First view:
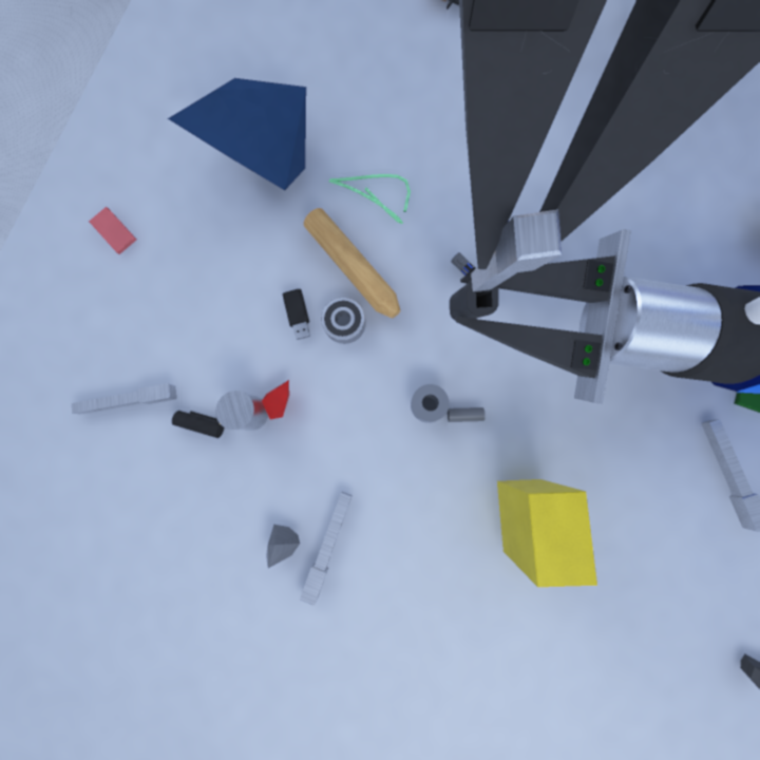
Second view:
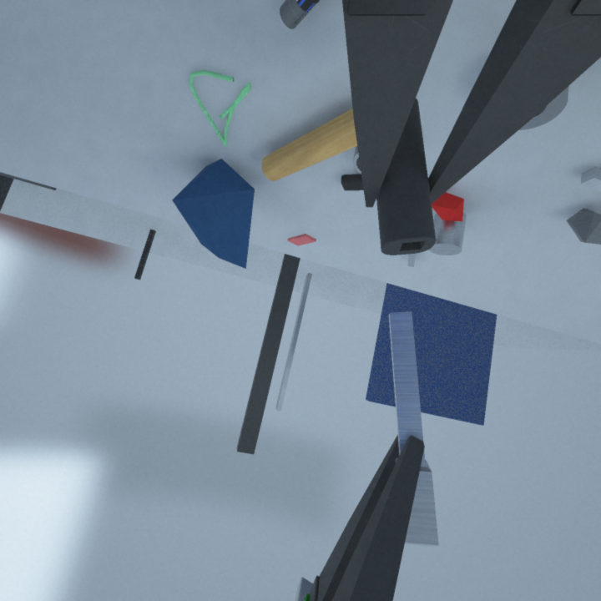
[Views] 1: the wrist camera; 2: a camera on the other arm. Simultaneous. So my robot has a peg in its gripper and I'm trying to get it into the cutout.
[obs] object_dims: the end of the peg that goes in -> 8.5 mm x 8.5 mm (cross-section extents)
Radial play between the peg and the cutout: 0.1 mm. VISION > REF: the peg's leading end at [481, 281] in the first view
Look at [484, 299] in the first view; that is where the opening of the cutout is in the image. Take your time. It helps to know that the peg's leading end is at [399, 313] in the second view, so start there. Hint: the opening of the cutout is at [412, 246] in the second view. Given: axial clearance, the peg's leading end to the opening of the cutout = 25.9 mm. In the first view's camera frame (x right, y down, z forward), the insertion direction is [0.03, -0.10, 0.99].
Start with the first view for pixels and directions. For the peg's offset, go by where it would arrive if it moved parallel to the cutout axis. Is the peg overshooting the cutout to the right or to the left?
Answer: left

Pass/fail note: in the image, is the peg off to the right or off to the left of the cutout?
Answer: Off to the left

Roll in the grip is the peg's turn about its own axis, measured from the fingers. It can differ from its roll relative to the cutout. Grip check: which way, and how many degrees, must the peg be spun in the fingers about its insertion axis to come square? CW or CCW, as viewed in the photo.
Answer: CW 7°

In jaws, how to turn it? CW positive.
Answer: +7°

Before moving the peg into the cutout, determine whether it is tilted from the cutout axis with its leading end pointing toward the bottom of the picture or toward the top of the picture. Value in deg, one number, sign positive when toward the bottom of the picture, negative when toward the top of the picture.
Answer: 0

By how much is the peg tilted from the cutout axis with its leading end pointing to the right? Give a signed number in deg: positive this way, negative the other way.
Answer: 2

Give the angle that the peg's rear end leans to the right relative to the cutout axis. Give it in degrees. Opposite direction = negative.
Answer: -2

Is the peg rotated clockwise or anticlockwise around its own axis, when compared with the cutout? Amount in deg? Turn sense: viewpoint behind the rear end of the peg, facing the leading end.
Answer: anticlockwise, 3°

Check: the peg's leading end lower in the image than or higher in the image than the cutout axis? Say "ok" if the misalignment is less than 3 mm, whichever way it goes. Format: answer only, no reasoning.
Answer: higher

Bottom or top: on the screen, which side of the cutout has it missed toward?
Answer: top
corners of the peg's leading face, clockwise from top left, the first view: [471, 273], [489, 271], [490, 289], [472, 291]
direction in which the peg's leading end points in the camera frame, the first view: [0.07, -0.10, 0.99]
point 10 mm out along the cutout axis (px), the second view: [414, 270]
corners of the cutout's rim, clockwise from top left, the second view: [402, 243], [425, 241], [421, 249], [399, 251]
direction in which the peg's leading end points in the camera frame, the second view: [-0.03, -0.98, 0.18]
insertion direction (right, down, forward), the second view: [-0.03, -0.98, 0.21]
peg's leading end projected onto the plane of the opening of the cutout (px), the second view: [394, 254]
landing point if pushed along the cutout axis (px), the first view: [470, 288]

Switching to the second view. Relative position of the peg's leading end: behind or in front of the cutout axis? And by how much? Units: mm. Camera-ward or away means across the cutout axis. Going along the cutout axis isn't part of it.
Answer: behind, 6 mm

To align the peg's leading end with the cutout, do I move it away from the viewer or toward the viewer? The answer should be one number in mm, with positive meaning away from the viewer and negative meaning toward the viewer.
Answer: -6
